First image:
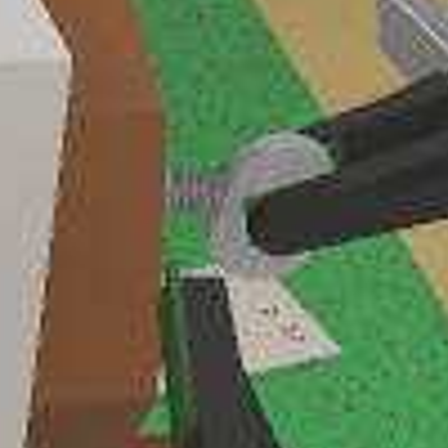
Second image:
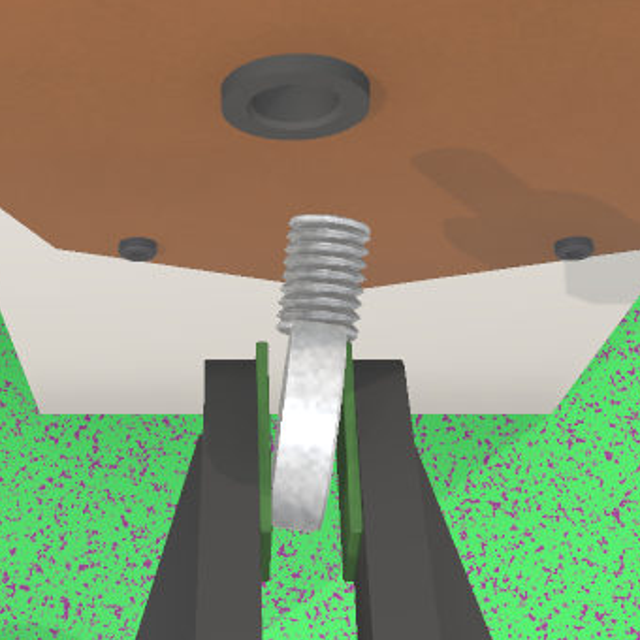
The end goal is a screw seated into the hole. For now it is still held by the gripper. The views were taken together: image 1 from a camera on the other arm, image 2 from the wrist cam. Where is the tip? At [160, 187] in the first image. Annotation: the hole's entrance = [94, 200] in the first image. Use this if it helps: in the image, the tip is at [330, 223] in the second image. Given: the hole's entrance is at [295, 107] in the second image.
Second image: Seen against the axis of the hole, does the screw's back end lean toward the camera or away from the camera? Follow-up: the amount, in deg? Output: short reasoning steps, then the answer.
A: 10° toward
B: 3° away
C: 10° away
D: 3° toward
If it were straight, the screw would be seen about 67° from end-on
It's seen about 77° from end-on
Its back end leans 77 - 67 = 10° away from the camera, so its tip points toward the camera
Final answer: C
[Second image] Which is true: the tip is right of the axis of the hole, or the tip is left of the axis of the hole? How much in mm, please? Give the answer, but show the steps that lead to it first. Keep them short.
Tip at [330, 223], hole at [295, 107]
Gap along the axis ≈ 12.1 mm
Pushed straight in, it lands at [327, 108]
Its miss has a component of 31.6 px right
Scale that way ≈ 10.33 px/mm
Offset = 31.6 / 10.33 = 3.1 mm
Final answer: 3.1 mm right
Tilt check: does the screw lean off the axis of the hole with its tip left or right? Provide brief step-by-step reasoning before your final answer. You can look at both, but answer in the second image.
Tip at [330, 223]
20 mm back along its center line: [303, 432]
If it were straight, that would be at [335, 427]
The difference has a component of 31.9 px left
At about 10.93 px/mm, that's 31.9 / 10.93 = 2.9 mm
Its back end leans asin(2.9 / 20) = 8° that way, so its tip points right
Final answer: Right
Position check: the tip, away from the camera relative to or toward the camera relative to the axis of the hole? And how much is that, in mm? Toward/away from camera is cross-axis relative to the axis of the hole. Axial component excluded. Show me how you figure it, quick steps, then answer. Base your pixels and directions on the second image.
The second image: tip at [330, 223], hole at [295, 107]
The first image: tip at [160, 187], hole at [94, 200]
Let g be the gap along the axis, d the offset away from the second image's camera, and s the offset to the right in the second image
s ≈ 3.1 mm
In the second image it looks 11.0 mm out along the axis: 0.89 g + 0.45 d - 0.01 s = 11.0
In the first image it looks -1.5 mm across the axis (down is positive): 0.79 d - 0.62 s = -1.5
Solving: g = 12.1 mm, d = 0.5 mm
Final answer: 0.5 mm away
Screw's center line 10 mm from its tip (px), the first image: [216, 197]
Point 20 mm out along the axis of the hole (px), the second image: [299, 301]
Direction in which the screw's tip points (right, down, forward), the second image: [0.13, -0.98, 0.14]
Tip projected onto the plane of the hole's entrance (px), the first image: [89, 190]
